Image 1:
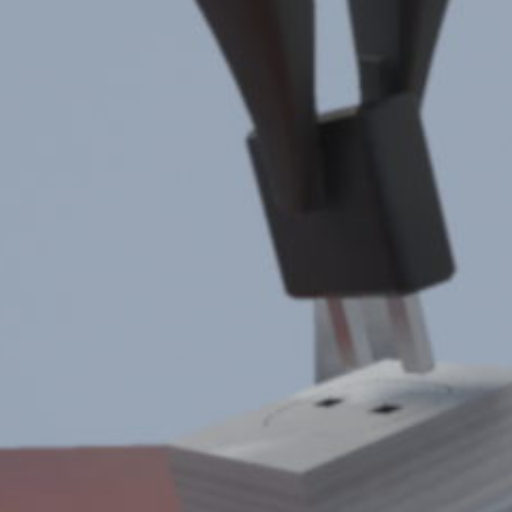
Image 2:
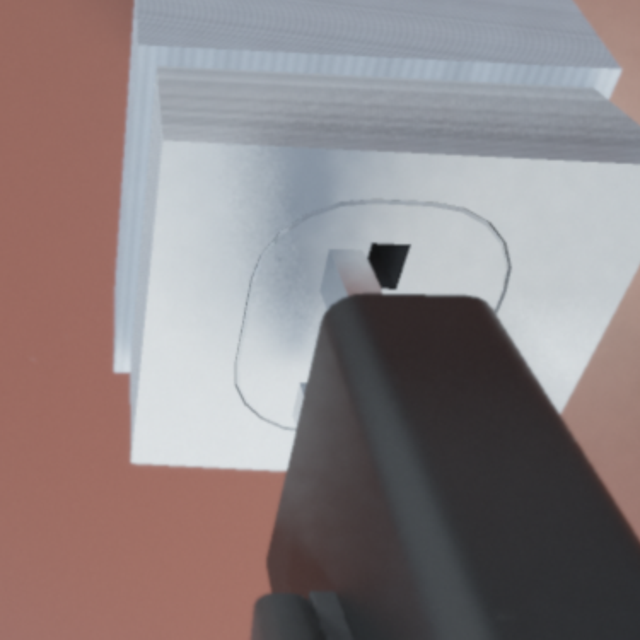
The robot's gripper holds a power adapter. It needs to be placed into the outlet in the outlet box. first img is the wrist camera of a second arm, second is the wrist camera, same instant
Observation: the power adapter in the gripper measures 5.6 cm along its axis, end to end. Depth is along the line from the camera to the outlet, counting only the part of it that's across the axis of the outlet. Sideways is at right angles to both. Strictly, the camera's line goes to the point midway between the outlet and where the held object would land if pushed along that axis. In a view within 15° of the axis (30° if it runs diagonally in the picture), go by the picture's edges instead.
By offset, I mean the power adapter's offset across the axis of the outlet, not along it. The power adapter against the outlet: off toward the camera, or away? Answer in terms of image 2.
toward the camera
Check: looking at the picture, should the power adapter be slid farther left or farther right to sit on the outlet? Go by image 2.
Farther right
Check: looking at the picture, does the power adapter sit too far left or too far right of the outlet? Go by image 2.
Too far left
